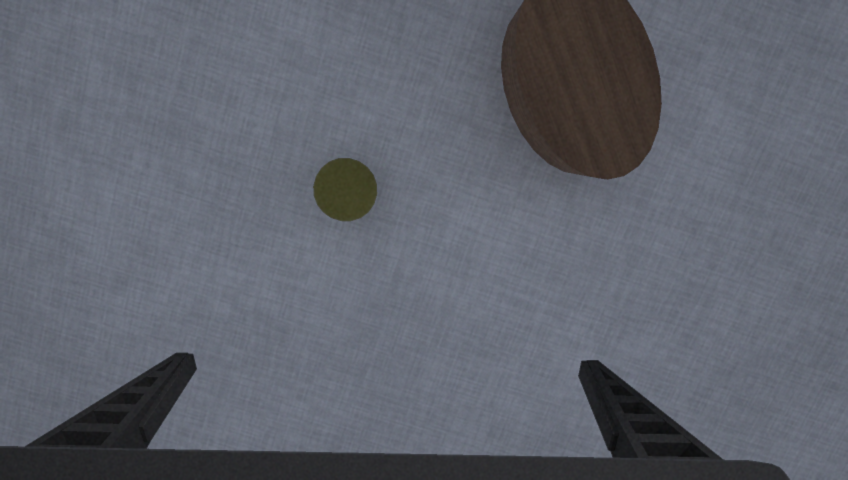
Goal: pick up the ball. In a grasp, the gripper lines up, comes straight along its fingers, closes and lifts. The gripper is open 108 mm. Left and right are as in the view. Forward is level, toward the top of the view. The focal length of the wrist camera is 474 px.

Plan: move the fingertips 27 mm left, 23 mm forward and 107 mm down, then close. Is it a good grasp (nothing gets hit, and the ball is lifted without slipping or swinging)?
No

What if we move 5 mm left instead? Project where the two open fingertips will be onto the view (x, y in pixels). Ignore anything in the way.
(179, 360) and (562, 367)

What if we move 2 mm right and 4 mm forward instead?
(200, 348) and (586, 356)

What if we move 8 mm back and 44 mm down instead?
(253, 327) and (540, 333)

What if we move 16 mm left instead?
(137, 360) and (521, 367)

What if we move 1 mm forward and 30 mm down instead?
(237, 317) and (551, 323)

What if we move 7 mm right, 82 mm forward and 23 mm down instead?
(231, 66) and (597, 72)

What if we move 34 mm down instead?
(242, 317) and (549, 323)
